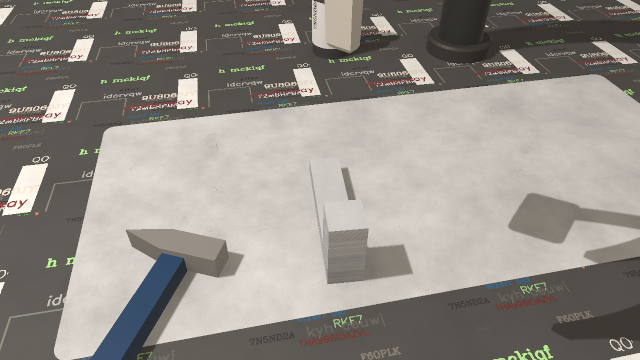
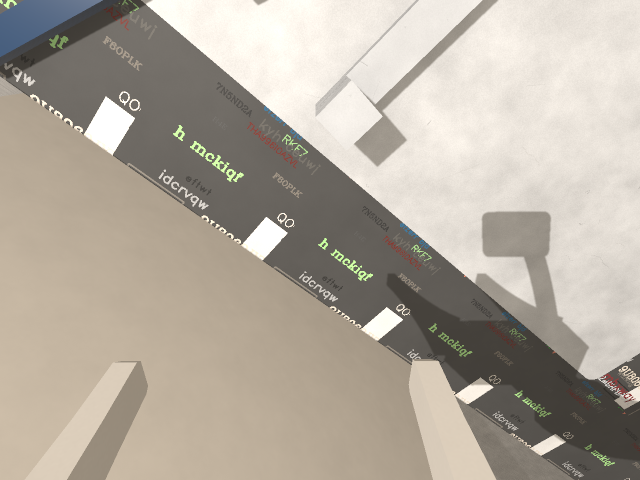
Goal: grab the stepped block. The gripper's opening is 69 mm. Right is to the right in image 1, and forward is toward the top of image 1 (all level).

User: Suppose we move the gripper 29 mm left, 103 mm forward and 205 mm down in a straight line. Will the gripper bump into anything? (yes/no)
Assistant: no
